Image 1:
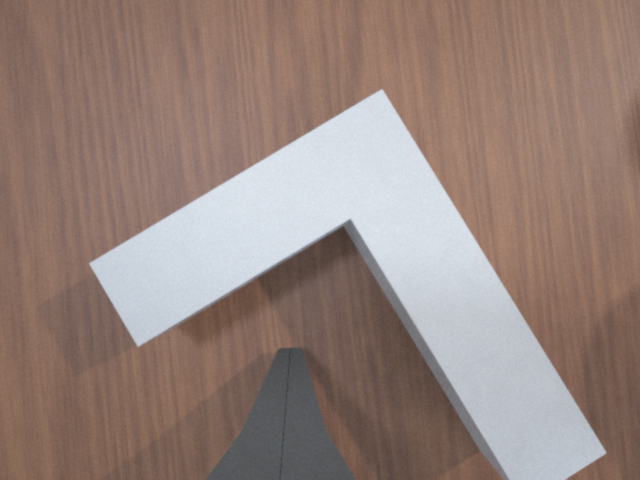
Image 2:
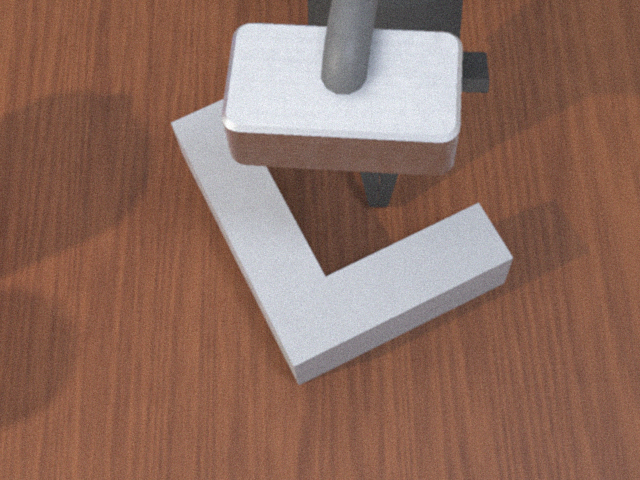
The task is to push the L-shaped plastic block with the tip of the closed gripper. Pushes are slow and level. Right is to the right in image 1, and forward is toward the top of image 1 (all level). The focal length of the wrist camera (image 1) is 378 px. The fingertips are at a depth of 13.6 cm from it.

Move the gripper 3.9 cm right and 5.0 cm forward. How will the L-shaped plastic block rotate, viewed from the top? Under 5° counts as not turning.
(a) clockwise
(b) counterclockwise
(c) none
c

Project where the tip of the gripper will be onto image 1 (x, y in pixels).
(398, 214)

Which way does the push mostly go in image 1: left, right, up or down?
up

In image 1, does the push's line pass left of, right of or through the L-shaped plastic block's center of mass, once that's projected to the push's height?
Through it
